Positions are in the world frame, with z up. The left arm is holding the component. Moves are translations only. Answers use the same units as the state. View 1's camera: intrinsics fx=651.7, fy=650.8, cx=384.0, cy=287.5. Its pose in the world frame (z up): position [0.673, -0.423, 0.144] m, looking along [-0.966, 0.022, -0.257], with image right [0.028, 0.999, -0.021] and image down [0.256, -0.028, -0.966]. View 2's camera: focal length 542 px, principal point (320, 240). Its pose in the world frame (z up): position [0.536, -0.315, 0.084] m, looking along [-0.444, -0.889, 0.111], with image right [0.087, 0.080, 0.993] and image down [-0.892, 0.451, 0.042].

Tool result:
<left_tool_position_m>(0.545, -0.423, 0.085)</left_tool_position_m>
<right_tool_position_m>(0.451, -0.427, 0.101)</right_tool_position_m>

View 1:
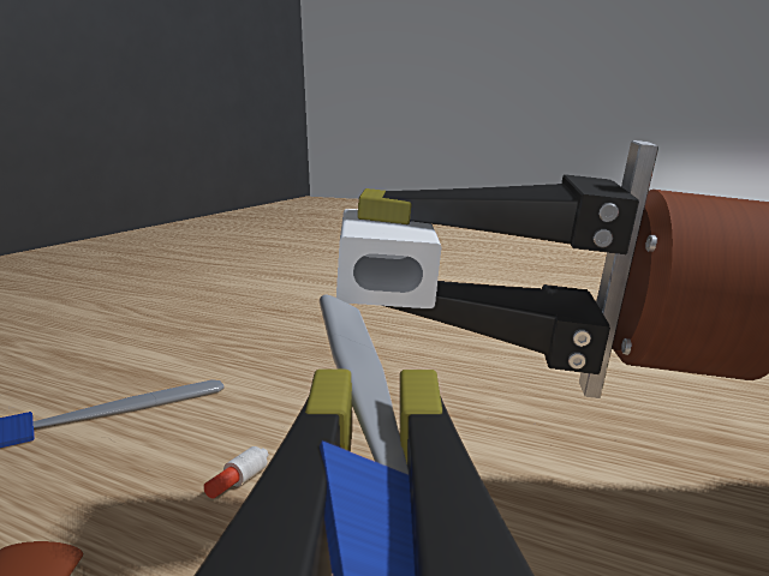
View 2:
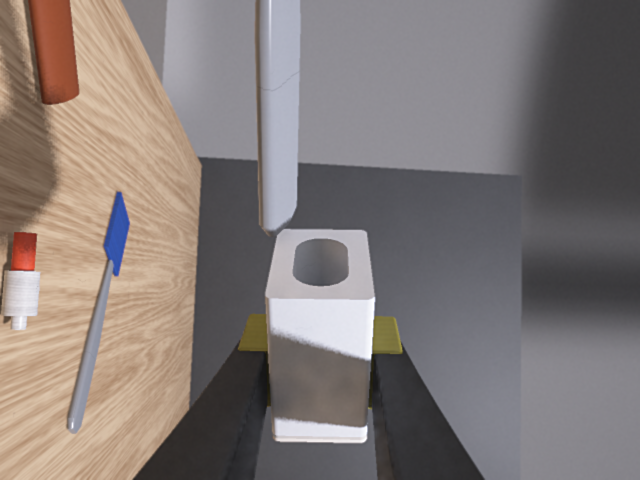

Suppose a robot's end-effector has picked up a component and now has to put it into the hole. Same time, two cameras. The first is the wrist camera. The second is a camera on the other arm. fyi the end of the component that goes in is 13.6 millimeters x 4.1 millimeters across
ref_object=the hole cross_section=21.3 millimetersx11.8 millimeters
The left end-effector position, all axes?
(0.545, -0.423, 0.085)
